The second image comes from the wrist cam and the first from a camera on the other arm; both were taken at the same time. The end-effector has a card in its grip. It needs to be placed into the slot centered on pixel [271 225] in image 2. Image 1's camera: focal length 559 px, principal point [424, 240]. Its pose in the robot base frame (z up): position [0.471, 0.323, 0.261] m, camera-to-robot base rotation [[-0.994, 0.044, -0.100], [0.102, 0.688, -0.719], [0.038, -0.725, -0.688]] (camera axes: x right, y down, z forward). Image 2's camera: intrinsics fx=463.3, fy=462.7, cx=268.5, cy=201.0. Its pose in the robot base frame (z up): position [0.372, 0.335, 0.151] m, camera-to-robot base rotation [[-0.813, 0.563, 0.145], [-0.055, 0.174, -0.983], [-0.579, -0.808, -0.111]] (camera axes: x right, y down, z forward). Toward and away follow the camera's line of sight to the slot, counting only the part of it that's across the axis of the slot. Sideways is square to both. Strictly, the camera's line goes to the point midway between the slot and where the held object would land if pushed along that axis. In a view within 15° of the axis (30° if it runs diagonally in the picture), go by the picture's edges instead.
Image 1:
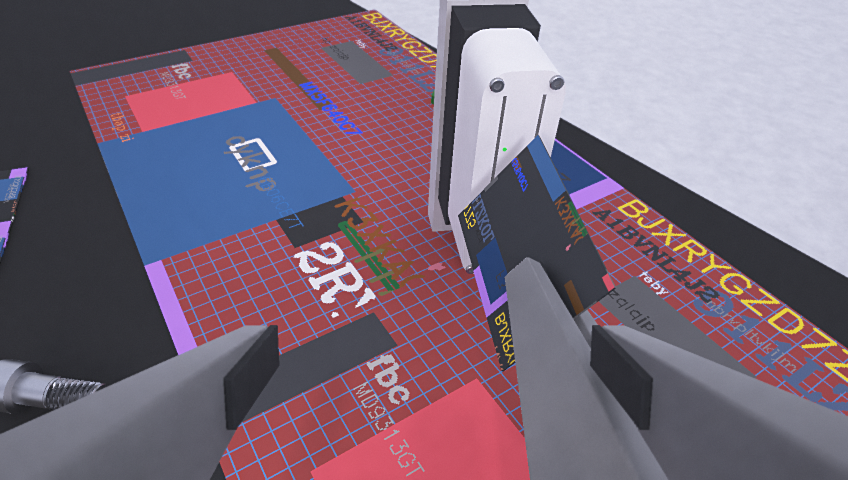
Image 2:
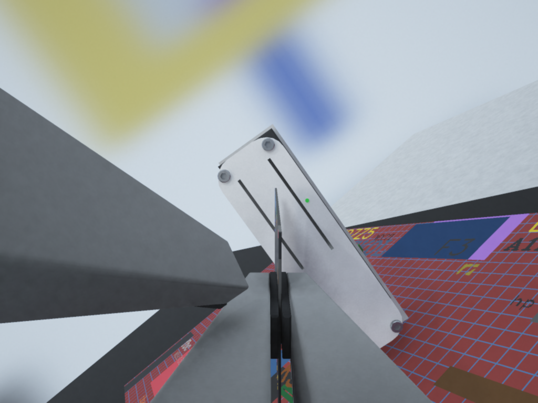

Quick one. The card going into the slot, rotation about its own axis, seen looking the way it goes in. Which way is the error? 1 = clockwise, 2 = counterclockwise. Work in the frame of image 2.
1
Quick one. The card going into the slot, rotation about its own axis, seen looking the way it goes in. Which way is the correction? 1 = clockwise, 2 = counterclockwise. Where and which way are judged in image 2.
2
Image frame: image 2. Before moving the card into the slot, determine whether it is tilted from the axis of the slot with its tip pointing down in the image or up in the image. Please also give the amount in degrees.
Up, 2°
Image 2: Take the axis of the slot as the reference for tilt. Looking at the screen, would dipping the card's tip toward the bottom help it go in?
Yes
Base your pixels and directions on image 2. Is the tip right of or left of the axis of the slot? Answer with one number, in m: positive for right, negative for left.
+0.0021
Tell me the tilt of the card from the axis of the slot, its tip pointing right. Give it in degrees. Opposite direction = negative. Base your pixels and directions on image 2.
-1
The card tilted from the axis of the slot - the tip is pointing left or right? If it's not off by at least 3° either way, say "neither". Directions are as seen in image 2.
neither
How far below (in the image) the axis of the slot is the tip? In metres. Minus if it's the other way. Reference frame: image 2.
+0.0070
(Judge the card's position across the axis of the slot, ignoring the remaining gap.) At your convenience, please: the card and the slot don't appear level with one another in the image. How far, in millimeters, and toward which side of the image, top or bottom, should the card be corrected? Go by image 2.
Toward the top, 7.0 mm
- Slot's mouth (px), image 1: [496, 149]
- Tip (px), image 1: [496, 177]
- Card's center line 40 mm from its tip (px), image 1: [519, 239]
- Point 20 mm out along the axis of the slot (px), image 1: [508, 175]
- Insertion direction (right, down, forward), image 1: [-0.16, -0.68, 0.71]
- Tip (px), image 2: [275, 244]
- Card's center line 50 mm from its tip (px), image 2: [277, 281]
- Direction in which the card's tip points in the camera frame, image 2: [0.00, -0.17, 0.99]
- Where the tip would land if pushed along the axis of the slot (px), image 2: [275, 239]
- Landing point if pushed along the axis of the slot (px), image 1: [490, 162]
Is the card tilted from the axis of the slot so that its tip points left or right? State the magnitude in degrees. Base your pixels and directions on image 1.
Right, 1°
